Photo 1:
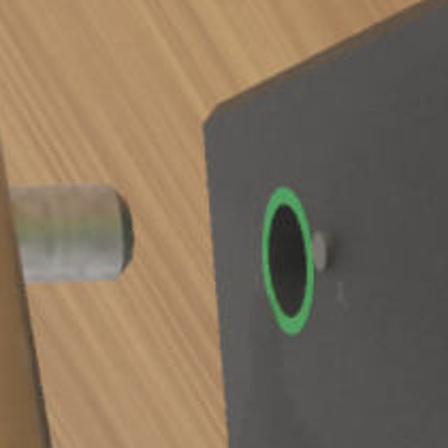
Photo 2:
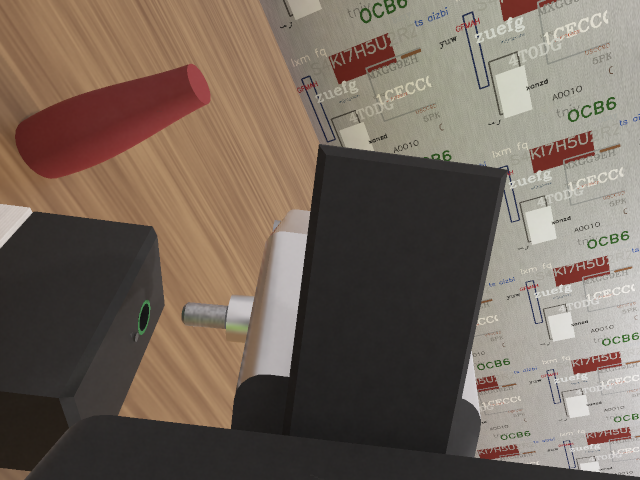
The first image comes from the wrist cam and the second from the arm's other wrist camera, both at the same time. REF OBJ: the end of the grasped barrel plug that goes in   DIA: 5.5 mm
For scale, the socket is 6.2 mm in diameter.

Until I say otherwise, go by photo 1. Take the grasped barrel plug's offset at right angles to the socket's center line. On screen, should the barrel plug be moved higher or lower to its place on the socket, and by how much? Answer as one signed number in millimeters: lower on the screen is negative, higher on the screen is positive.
-2 mm
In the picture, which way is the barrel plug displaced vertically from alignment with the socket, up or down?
Up
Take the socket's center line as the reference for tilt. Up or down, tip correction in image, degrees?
Down 2°
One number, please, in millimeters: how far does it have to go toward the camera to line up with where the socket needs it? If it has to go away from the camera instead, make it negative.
+5 mm
